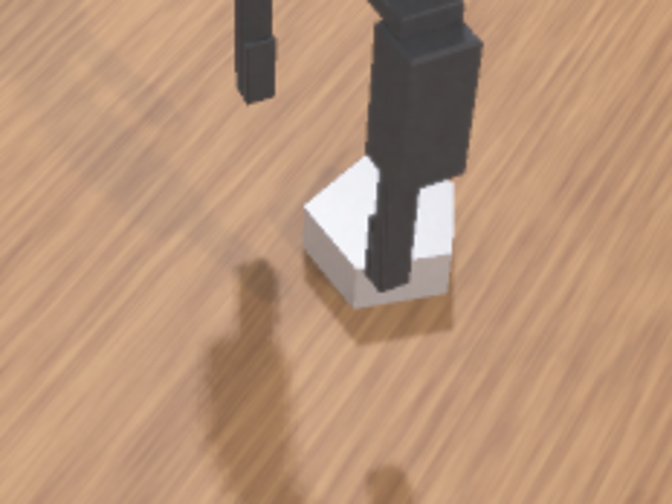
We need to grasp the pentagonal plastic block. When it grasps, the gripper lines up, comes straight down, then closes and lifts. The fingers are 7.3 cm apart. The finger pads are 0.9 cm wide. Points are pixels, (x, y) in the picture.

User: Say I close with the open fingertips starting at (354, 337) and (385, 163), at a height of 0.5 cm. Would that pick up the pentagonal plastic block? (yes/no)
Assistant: yes
